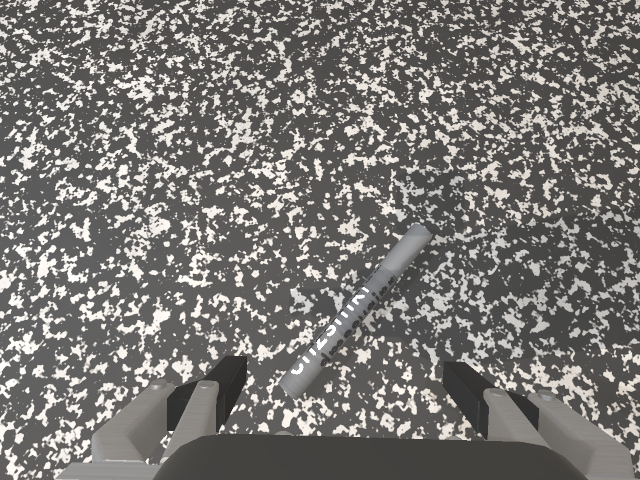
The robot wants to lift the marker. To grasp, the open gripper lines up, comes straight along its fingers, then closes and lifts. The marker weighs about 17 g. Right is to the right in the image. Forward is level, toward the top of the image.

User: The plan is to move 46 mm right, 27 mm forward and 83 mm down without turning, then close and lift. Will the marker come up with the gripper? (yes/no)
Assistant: no

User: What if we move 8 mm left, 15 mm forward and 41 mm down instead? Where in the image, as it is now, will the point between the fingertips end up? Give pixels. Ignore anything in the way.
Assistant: (323, 336)

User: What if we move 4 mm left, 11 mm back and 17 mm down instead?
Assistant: (334, 396)

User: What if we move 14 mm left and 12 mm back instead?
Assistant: (308, 403)

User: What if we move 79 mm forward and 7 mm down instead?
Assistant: (340, 197)

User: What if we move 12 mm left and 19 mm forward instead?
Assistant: (315, 321)

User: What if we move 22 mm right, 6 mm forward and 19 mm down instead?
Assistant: (390, 355)

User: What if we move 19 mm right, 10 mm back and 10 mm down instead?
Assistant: (389, 394)

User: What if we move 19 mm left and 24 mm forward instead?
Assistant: (297, 309)
